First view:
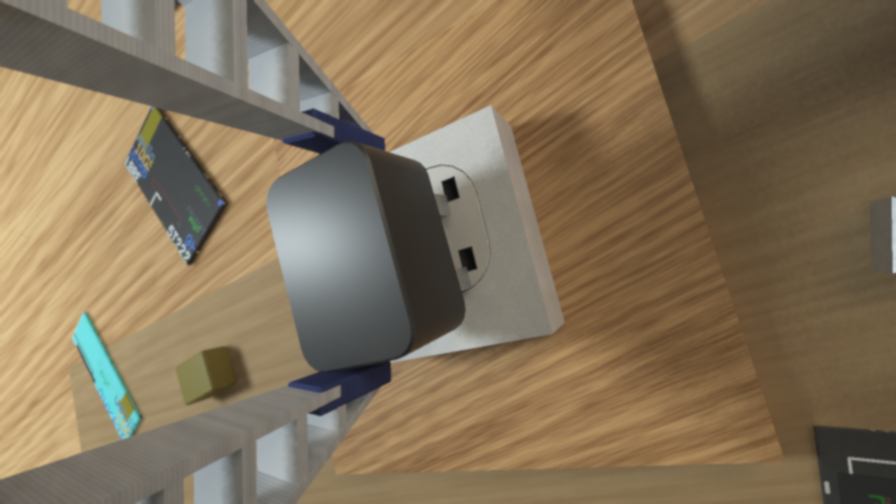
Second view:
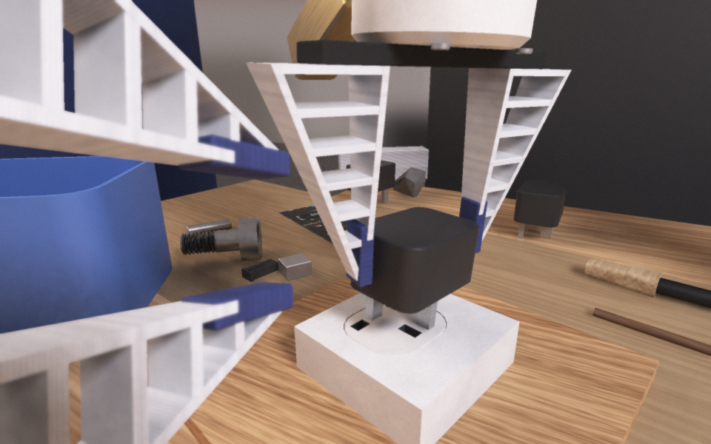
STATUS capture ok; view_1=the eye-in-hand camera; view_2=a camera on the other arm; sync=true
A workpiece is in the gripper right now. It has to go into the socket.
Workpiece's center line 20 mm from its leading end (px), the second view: (413, 273)
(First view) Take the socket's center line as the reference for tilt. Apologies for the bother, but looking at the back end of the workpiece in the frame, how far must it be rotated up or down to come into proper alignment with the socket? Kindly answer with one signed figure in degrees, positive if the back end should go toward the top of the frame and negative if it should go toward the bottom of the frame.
+4°
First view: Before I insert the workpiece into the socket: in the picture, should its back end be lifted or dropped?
Lifted
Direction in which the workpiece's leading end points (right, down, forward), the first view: [0.46, -0.05, 0.89]
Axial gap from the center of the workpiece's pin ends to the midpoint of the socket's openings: 1 mm
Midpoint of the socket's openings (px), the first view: (432, 233)
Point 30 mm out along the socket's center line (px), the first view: (372, 225)
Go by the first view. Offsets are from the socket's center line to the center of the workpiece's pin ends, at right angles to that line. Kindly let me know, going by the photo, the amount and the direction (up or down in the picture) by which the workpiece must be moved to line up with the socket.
Up, 6 mm
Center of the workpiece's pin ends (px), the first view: (427, 251)
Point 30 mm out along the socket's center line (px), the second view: (397, 256)
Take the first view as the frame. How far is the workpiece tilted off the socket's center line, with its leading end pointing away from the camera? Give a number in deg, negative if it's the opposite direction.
-1
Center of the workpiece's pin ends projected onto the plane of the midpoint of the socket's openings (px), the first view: (429, 251)
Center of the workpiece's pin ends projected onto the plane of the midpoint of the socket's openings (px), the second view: (408, 320)
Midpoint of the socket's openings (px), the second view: (395, 323)
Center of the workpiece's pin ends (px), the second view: (408, 317)
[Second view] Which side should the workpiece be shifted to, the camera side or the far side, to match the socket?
The camera side, 3 mm.
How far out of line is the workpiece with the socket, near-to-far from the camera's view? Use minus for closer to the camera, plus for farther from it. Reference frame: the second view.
+3 mm
